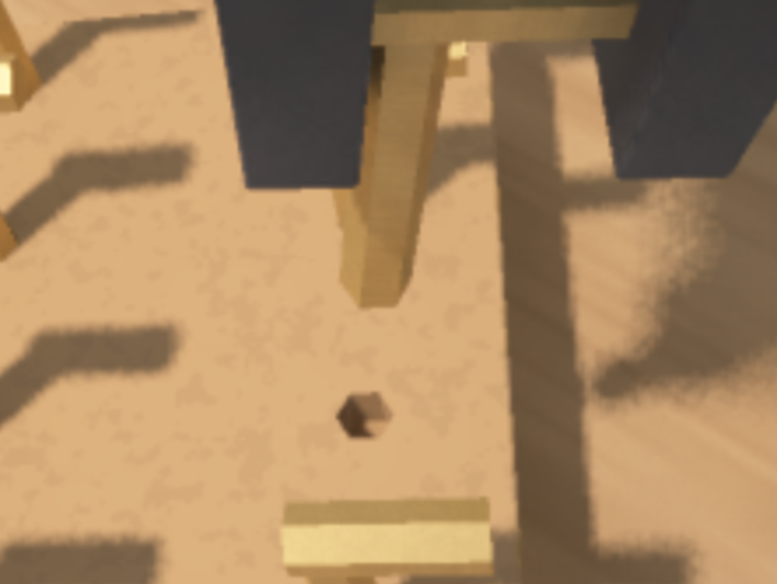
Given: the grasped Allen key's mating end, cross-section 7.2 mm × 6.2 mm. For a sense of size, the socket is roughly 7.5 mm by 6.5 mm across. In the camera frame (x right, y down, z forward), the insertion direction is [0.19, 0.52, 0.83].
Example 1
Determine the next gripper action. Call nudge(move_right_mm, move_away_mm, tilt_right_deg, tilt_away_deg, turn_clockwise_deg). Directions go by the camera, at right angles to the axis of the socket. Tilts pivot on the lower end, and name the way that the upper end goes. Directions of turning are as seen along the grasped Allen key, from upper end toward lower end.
nudge(-4.4, 5.9, -8, 4, 3)
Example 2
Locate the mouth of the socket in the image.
x=364, y=415
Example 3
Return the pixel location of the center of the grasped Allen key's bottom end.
x=375, y=282
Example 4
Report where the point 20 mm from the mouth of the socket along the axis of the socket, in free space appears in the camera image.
x=346, y=342
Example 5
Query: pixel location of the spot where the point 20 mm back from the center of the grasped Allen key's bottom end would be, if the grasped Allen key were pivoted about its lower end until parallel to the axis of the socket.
x=352, y=168
